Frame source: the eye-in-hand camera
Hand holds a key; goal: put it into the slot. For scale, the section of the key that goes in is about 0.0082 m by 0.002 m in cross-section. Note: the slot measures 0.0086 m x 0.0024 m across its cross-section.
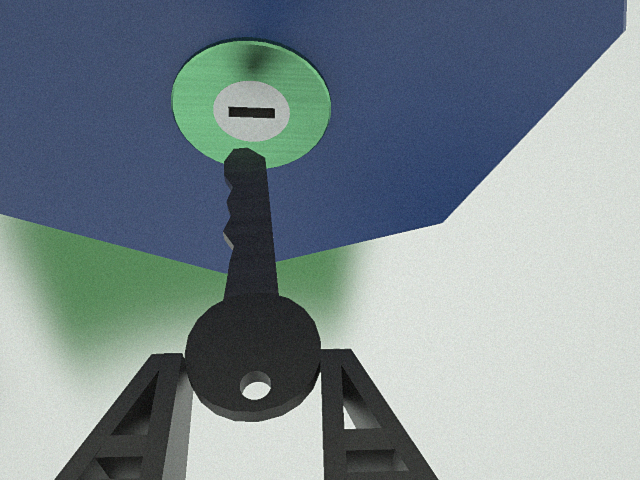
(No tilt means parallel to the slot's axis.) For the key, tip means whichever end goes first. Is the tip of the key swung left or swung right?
It's swung left.
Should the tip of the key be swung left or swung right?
It should be swung right.
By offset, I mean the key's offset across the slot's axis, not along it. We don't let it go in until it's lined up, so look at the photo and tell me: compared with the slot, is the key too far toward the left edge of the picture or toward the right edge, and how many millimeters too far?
Toward the left edge, 1 mm
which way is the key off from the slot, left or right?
left
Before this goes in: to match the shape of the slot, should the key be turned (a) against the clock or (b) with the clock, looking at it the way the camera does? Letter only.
b
